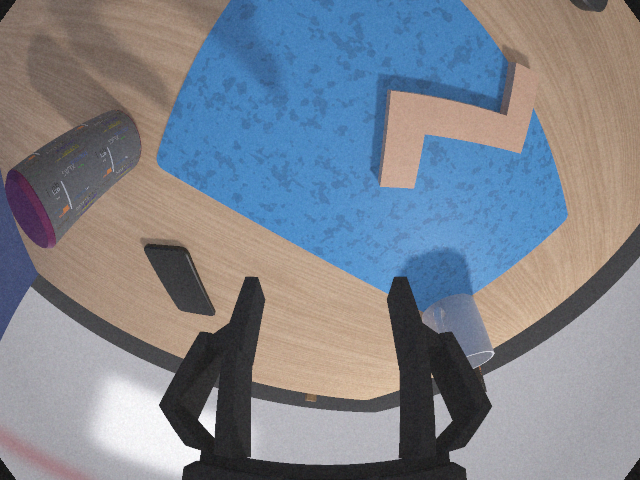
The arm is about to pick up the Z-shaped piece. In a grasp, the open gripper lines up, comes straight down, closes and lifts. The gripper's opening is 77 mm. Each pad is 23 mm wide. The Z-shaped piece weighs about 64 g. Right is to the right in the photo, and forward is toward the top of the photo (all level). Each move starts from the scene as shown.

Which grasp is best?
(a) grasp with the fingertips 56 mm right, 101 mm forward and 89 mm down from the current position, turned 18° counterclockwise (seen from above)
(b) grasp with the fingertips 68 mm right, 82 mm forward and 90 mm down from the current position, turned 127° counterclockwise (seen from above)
(b)
